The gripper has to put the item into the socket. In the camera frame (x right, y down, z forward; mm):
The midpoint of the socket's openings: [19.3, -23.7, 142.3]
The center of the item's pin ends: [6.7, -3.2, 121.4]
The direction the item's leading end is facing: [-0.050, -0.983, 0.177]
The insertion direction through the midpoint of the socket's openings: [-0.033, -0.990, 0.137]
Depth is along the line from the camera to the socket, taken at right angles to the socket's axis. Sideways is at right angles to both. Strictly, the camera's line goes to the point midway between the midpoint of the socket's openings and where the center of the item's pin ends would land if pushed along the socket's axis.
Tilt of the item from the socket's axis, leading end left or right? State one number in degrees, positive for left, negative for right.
1
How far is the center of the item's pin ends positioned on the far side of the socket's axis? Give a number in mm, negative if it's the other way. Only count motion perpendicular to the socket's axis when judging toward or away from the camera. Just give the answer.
-19.3
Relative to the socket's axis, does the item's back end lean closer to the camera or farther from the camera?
closer
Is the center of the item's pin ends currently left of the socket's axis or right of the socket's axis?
left
